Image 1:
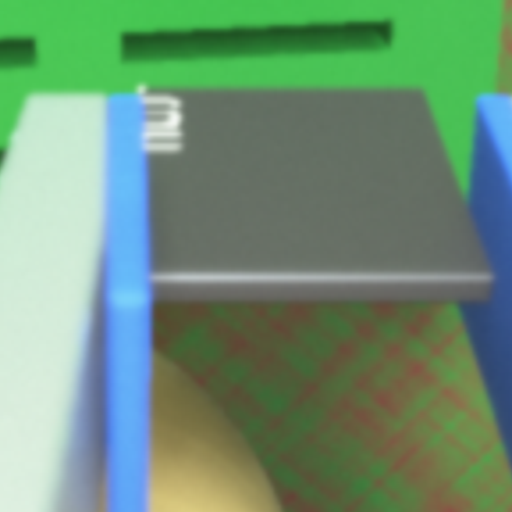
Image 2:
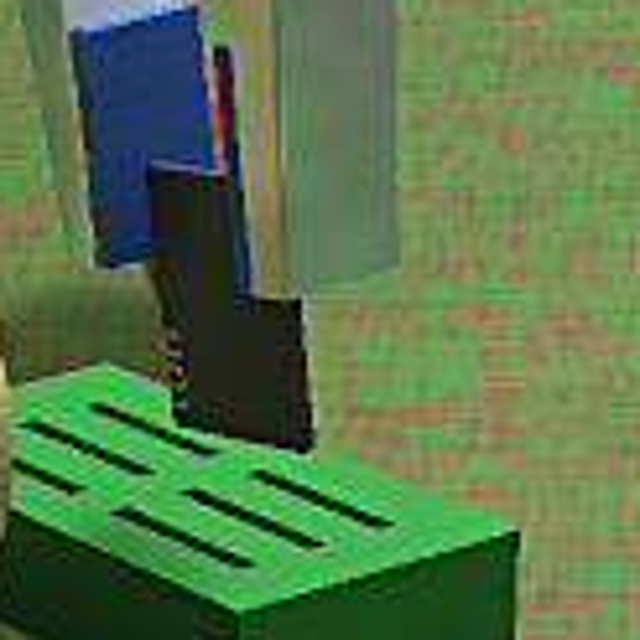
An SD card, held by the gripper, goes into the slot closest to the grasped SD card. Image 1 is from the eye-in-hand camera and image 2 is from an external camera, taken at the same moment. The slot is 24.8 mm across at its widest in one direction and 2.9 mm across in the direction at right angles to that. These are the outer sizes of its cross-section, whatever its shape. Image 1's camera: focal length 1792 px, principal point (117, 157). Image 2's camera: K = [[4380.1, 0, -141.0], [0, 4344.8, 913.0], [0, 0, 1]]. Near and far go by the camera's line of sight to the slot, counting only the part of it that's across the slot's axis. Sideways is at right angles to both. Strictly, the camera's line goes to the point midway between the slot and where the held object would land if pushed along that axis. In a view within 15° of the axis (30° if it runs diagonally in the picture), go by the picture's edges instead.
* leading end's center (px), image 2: (243, 438)
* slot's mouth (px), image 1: (257, 41)
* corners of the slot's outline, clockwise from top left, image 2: (176, 492), (195, 487), (328, 544), (309, 549)
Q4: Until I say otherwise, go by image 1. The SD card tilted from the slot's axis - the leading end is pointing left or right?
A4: right
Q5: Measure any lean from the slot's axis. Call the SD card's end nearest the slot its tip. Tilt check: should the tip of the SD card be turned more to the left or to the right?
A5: left
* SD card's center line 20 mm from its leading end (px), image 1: (302, 208)
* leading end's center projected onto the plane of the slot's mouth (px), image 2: (242, 520)
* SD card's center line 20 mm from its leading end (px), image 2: (225, 273)
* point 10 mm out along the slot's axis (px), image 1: (281, 82)
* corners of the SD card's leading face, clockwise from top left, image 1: (139, 86), (422, 86), (420, 108), (139, 108)
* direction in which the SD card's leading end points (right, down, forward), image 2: [0.13, 0.93, 0.35]
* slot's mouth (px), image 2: (251, 518)
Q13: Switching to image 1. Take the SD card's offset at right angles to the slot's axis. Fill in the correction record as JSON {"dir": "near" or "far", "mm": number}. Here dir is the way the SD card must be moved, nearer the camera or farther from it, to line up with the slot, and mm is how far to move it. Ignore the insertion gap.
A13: {"dir": "near", "mm": 1.0}
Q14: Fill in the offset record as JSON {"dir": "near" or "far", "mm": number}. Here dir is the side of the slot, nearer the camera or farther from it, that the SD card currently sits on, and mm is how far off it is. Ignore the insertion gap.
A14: {"dir": "far", "mm": 1.0}
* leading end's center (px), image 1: (280, 97)
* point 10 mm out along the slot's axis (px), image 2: (252, 439)
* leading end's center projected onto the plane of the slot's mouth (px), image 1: (256, 54)
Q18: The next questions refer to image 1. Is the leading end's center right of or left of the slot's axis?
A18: left
